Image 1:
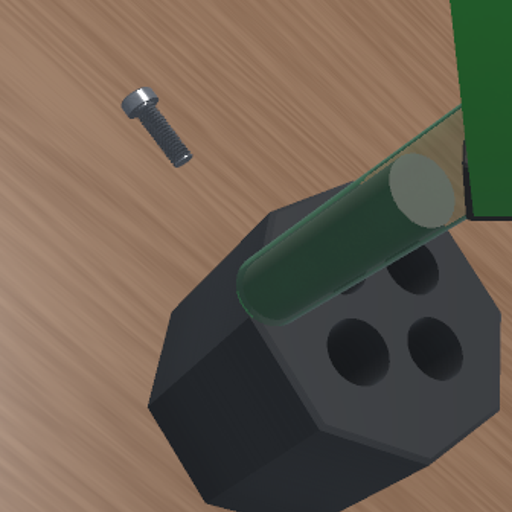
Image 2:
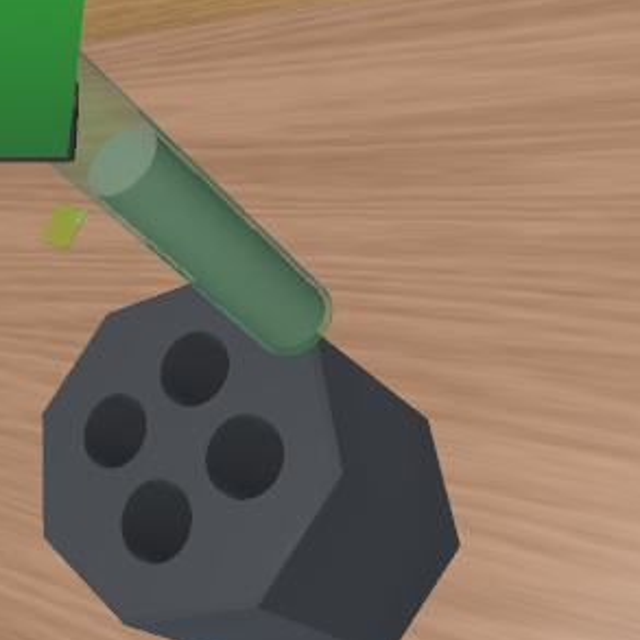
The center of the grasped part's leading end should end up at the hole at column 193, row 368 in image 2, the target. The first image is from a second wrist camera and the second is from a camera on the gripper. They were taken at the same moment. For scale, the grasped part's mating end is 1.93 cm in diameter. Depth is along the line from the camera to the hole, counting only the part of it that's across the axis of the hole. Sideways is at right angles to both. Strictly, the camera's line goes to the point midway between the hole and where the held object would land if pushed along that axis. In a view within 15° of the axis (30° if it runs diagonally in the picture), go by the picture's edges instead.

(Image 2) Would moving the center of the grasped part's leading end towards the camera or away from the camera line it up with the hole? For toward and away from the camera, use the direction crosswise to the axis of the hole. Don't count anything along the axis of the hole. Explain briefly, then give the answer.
Image 2: tip at (295, 319), hole at (193, 368)
Image 1: tip at (269, 290), hole at (359, 351)
Let g be the gap along the axis, d the offset away from image 2's camera, and s the offset downward in image 2
s ≈ -24.0 mm
In image 2 it looks -13.4 mm out along the axis: 0.61 g + 0.79 d + 0.06 s = -13.4
In image 1 it looks -25.7 mm across the axis (down is positive): 0.99 d + 0.12 s = -25.7
Solving: g = 10.2 mm, d = -23.1 mm
Answer: Away
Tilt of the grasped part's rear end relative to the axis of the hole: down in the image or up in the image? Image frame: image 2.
Up
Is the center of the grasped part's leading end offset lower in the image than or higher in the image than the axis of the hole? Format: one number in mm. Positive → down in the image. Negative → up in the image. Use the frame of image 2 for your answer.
-24.0
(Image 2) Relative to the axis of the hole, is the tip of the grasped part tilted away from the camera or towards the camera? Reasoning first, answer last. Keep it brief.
If it were straight, the grasped part would be seen about 34° from end-on
It's seen about 41° from end-on
Its rear end leans 41 - 34 = 7° away from the camera, so its tip points towards the camera
Answer: Towards
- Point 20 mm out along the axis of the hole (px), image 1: (399, 323)
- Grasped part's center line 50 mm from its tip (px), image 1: (378, 219)
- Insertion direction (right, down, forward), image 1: [-0.61, 0.45, 0.66]
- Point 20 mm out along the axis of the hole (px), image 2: (150, 340)
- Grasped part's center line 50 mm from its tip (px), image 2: (170, 205)
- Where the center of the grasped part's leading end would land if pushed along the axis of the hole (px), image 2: (316, 335)
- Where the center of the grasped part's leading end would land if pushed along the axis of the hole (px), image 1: (251, 307)
